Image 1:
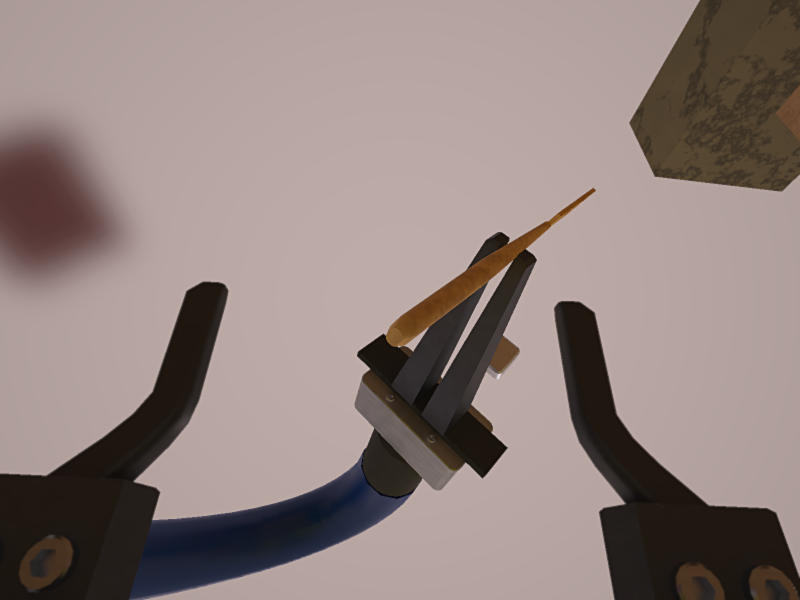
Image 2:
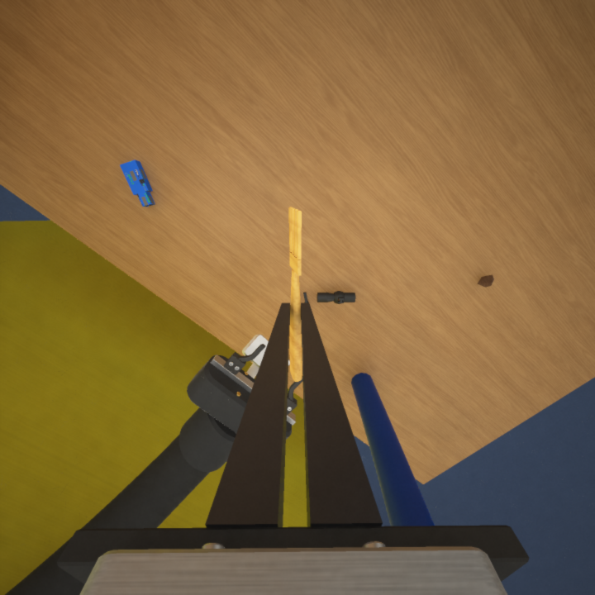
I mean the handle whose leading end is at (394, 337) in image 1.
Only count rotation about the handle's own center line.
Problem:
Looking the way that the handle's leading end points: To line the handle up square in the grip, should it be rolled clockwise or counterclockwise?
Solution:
clockwise
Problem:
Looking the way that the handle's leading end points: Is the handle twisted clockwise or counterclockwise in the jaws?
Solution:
counterclockwise
